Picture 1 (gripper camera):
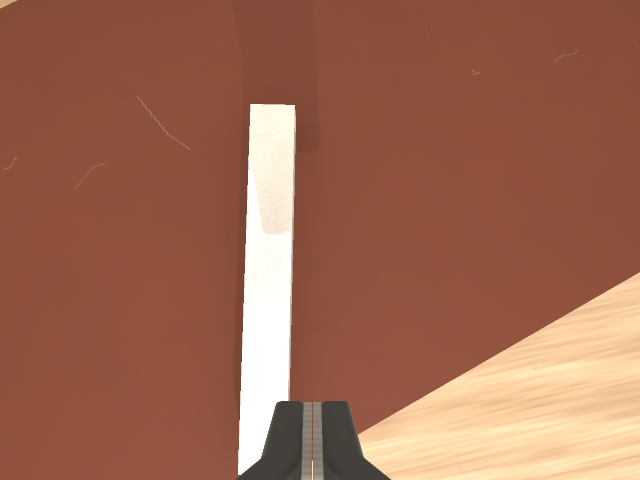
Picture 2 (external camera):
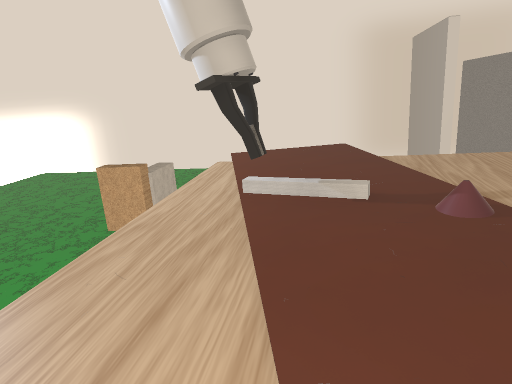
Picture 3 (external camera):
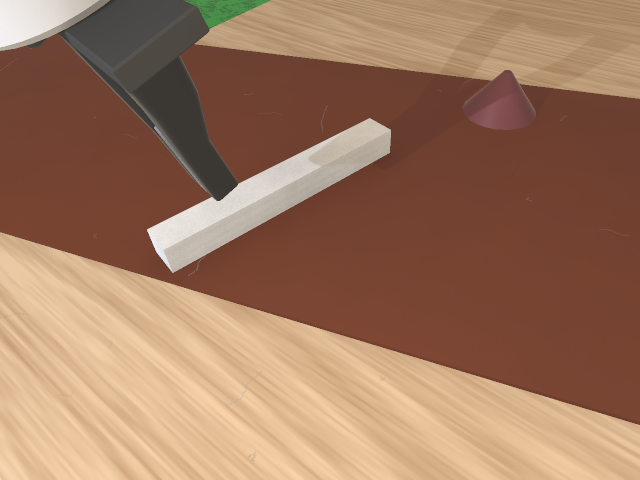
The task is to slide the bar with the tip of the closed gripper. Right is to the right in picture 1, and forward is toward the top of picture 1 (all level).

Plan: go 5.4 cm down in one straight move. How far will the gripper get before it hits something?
About 2.7 cm
